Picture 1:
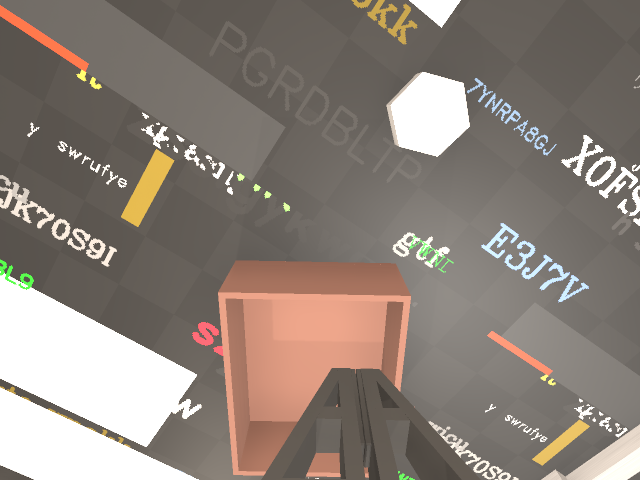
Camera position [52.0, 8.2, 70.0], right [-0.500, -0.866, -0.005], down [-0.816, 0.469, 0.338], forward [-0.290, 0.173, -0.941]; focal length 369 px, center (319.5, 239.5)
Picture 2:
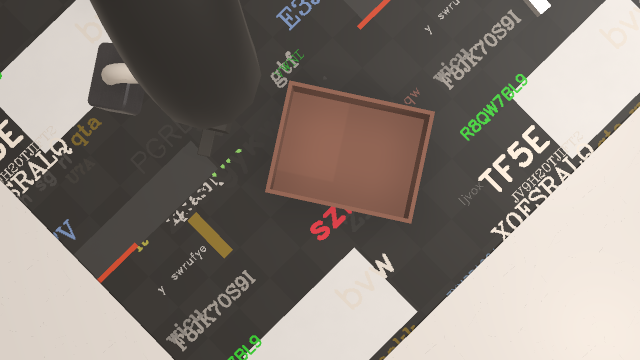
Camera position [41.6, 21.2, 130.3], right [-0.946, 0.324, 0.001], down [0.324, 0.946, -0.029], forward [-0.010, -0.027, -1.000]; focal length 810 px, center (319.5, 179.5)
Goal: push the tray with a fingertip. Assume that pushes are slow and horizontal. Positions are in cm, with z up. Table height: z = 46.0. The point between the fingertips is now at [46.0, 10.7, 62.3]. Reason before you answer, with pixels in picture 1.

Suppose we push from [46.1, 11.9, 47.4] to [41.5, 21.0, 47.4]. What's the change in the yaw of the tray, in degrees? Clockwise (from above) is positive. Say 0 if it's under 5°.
Center of mass: [314, 363]
Path: [317, 224] to [239, 337]
Looking along the push, its line passes 5.6 cm right of the center of mass.
Pushing on the right turns it counterclockwise.
Answer: -27
